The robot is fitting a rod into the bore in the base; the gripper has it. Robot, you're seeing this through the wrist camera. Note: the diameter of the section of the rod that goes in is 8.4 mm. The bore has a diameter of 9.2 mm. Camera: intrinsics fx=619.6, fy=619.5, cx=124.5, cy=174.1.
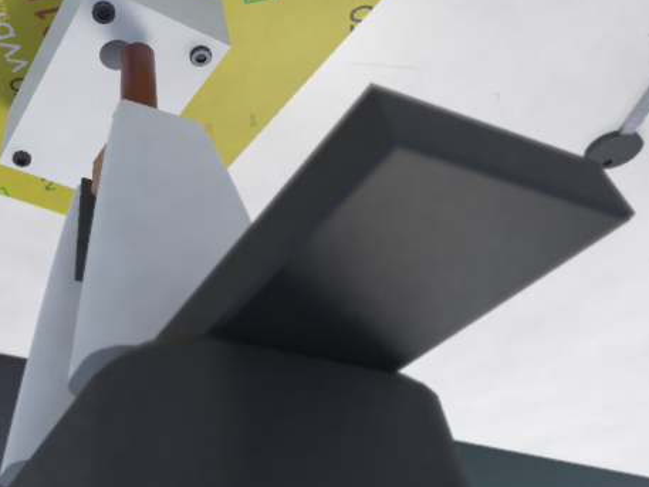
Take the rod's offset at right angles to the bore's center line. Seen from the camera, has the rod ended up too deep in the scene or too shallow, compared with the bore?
Too shallow
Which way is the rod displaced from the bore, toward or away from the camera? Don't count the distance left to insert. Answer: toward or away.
toward
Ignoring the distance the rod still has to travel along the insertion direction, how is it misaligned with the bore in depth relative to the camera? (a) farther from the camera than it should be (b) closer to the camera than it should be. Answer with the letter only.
b
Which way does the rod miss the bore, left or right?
right
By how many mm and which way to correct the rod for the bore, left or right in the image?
5.0 mm left
